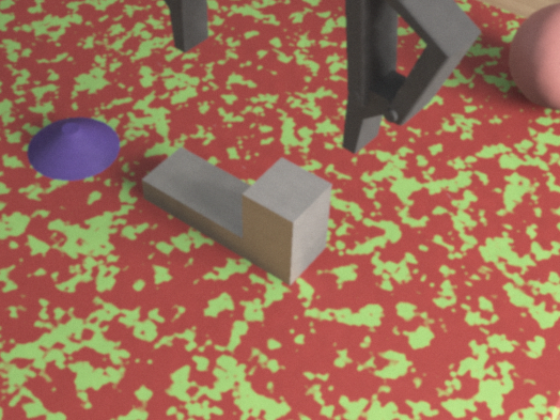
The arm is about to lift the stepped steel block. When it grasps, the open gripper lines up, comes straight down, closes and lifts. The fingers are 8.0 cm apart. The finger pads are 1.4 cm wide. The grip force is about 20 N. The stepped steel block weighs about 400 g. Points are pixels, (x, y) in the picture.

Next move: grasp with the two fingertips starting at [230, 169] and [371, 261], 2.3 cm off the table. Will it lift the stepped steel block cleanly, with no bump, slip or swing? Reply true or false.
true
